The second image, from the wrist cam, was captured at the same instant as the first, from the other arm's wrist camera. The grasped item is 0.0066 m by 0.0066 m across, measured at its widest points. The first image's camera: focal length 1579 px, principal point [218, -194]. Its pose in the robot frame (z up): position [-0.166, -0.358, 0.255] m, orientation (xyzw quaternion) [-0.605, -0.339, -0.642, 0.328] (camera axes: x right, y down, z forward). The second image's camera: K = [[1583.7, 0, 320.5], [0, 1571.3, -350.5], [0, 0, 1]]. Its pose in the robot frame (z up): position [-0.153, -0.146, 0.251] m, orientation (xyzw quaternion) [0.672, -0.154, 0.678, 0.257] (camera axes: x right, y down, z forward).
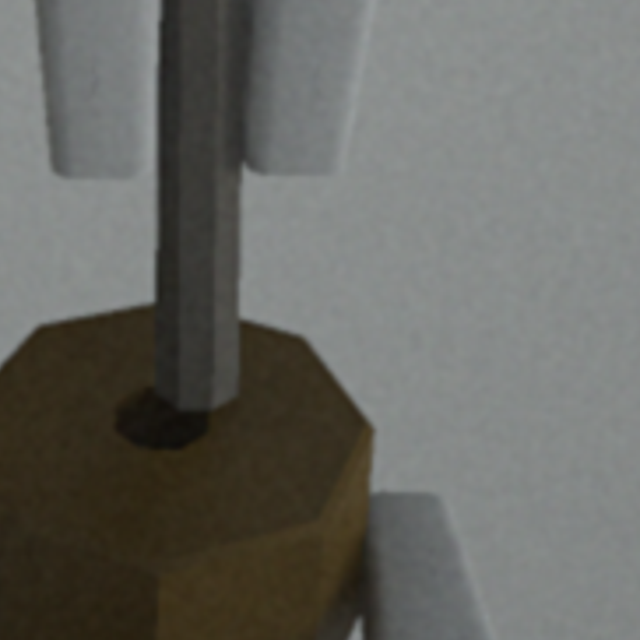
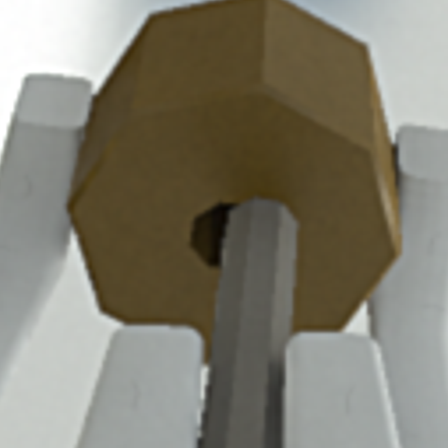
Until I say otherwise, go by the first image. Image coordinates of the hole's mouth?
[161, 417]

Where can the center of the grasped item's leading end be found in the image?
[197, 383]

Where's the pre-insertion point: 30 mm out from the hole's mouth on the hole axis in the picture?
[176, 72]

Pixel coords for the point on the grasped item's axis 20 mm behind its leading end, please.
[199, 159]

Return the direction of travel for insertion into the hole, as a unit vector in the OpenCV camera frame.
[-0.05, 0.96, 0.27]

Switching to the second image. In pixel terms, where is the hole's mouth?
[229, 236]

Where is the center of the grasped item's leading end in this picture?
[261, 228]

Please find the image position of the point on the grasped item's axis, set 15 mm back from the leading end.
[251, 335]

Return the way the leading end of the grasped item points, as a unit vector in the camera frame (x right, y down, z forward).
[0.02, -0.27, 0.96]

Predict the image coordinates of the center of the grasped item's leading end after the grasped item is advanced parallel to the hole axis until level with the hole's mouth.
[261, 219]

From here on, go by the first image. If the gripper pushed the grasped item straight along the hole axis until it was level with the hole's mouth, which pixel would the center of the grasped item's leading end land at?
[196, 399]

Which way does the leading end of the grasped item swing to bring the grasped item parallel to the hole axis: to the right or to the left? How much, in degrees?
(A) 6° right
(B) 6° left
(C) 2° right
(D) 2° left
D

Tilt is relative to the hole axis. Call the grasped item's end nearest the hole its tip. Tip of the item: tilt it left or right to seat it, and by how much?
Left by 2°

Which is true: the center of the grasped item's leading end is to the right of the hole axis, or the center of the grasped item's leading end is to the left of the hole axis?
Right

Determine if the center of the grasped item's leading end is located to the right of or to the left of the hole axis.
Right

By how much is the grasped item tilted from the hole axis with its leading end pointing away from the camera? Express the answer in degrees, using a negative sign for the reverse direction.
0

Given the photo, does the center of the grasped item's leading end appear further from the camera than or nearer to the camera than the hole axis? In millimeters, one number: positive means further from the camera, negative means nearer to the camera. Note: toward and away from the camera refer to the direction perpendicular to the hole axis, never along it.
2.5

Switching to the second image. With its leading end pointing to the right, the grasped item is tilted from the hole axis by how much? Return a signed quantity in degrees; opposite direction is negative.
2

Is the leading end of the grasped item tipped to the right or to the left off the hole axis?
Right

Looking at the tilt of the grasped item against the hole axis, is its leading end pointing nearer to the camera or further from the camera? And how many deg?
0°
